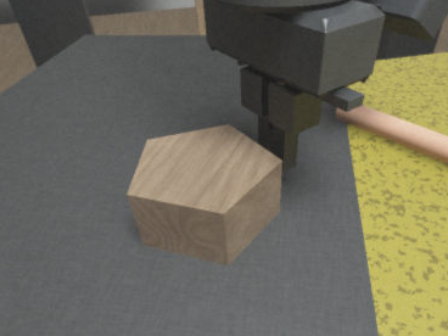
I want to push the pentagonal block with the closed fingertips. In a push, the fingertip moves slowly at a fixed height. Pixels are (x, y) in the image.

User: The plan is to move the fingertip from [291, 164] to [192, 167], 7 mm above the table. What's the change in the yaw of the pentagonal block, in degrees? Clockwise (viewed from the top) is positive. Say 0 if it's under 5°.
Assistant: -33
